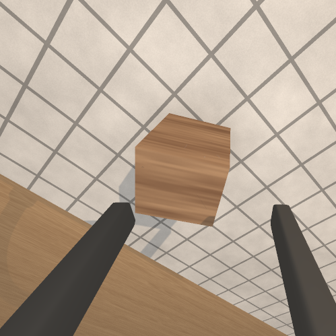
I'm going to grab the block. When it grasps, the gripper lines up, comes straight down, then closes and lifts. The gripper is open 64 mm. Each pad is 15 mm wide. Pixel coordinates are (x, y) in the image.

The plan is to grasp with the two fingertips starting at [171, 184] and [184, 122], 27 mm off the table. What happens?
It's held firmly, and lifts cleanly.
